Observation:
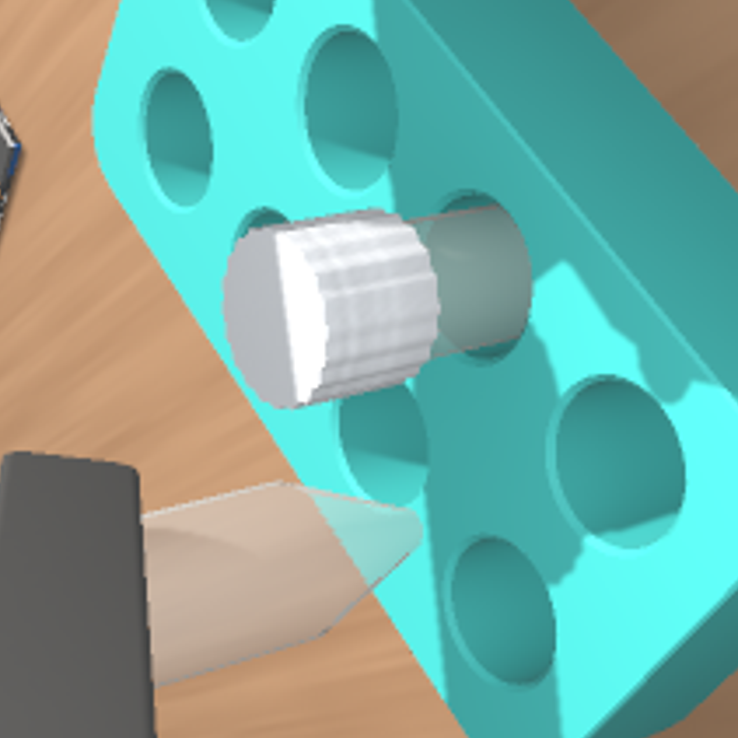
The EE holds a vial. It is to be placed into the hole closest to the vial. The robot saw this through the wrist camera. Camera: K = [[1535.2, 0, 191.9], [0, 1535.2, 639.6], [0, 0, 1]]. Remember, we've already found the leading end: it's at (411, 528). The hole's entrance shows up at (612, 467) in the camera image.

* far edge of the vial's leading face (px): (400, 531)
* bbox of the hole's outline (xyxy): [550, 381, 680, 550]
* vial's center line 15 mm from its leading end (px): (261, 569)
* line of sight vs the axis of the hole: 45°
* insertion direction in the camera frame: [0.84, -0.27, 0.47]
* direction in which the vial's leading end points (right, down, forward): [0.87, -0.25, 0.43]
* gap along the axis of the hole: 23.9 mm
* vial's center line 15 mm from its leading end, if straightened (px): (266, 571)
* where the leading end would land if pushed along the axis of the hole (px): (611, 468)
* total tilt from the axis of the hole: 3°
